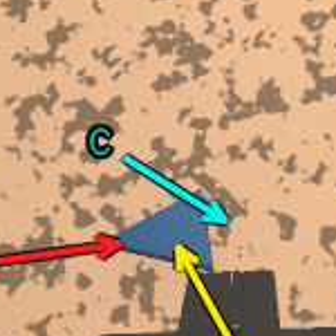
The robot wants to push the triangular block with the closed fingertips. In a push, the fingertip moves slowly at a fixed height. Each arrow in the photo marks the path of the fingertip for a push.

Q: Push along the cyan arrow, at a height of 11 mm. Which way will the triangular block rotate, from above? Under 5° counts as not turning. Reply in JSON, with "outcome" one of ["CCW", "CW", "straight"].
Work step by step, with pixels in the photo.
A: The push goes from (125, 158) to (224, 220).
In the photo, it goes mostly right.
The center of mass is at (174, 235).
The push's line passes above the center of mass.
Pushing right, above the center of mass, turns it clockwise.
Answer: {"outcome": "CW"}
